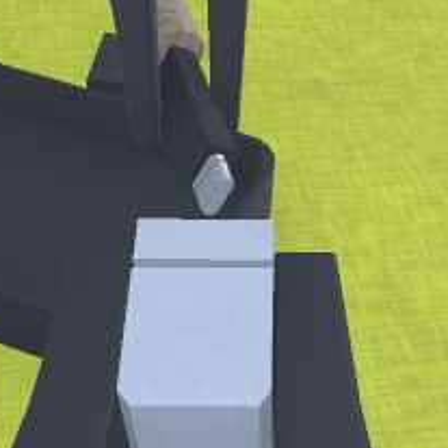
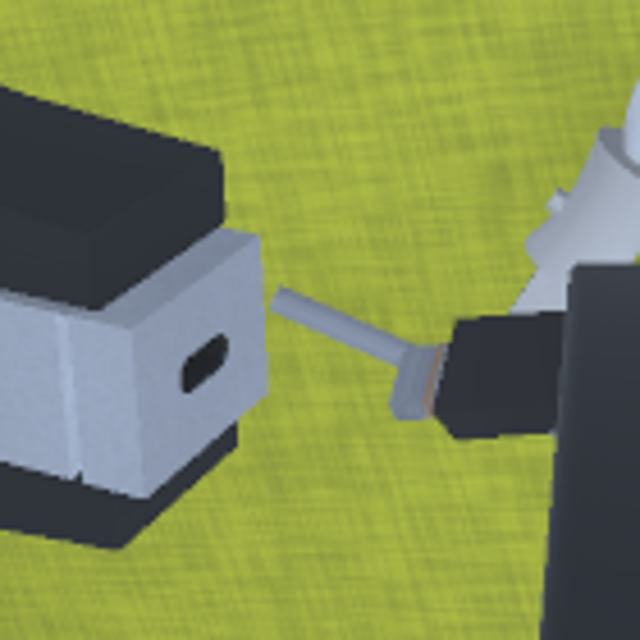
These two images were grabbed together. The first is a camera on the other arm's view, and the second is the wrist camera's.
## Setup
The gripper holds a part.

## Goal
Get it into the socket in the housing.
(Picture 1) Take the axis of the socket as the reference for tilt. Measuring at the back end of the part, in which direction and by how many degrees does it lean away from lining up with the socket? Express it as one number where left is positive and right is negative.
+17.0°
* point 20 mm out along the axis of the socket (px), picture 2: [422, 414]
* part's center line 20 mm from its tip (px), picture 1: [182, 102]
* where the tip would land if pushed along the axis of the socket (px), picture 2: [226, 343]
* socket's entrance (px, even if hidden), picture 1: [211, 275]
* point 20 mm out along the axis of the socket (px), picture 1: [218, 158]
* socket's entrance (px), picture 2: [204, 363]

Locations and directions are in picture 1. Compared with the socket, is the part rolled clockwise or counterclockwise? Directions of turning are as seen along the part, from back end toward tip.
counterclockwise

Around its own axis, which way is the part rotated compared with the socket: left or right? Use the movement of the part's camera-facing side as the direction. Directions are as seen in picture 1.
right
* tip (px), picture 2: [402, 383]
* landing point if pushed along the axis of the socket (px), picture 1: [211, 295]
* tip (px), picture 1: [217, 197]

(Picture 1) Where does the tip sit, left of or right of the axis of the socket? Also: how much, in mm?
0.2 mm right

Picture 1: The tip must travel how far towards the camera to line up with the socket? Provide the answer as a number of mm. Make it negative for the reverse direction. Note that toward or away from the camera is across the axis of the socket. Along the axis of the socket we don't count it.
3.5

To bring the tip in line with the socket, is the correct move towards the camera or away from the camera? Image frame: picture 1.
towards
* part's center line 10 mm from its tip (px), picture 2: [512, 374]

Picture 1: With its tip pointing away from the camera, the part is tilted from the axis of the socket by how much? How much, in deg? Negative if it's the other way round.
-2.6

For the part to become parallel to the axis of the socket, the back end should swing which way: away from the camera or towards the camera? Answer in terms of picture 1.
towards
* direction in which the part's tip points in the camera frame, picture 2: [-0.87, 0.11, 0.49]

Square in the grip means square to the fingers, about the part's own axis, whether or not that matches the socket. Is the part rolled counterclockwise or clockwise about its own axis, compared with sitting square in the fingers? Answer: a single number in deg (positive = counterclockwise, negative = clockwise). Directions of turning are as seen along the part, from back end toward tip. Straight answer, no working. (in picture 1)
31.3

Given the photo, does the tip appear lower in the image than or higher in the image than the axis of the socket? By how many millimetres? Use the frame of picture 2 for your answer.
2.0 mm higher

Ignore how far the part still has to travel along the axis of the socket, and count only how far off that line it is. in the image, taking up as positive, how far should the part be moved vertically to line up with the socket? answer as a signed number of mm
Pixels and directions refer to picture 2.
-2.0 mm
